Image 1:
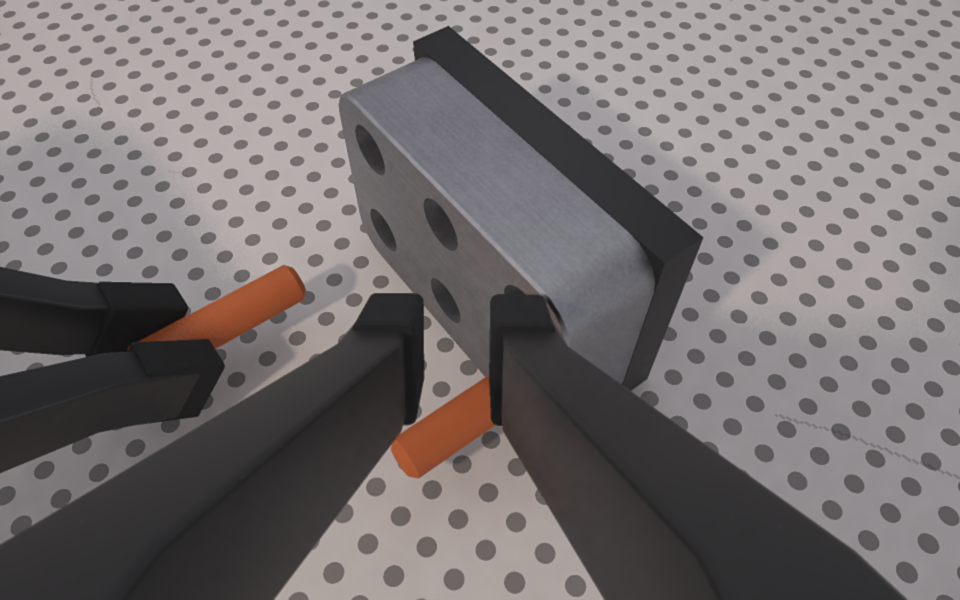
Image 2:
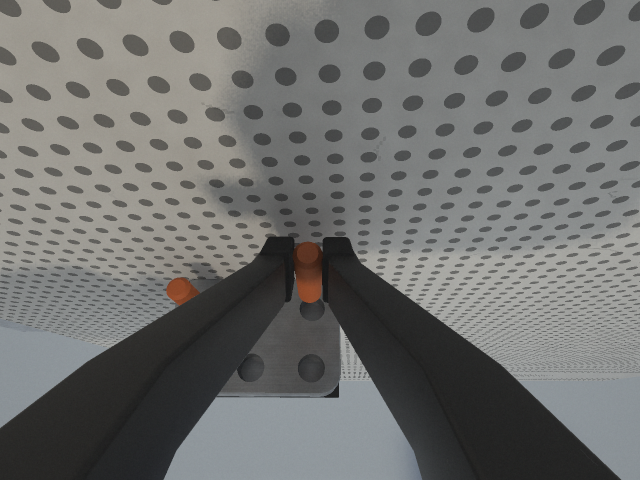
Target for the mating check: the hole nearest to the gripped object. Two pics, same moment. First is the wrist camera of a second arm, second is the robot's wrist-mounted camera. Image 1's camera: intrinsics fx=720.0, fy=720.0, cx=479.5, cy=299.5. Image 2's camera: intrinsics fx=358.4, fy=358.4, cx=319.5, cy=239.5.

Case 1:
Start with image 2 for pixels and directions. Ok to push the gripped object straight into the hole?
Yes. It's lined up and straight, so slide it straight in.
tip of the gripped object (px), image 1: [298, 279]
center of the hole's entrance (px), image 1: [383, 230]
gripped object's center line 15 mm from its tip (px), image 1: [244, 308]
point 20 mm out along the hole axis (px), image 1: [317, 266]
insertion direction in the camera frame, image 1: [0.80, -0.49, 0.34]
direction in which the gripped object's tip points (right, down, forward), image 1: [0.80, -0.49, 0.35]
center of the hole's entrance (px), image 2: [312, 308]
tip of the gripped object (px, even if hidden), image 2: [309, 292]
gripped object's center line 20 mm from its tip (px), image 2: [308, 277]
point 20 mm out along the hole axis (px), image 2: [311, 296]
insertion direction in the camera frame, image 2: [-0.01, 0.44, 0.90]
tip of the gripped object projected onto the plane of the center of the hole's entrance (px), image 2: [310, 308]
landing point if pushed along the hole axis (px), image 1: [385, 232]
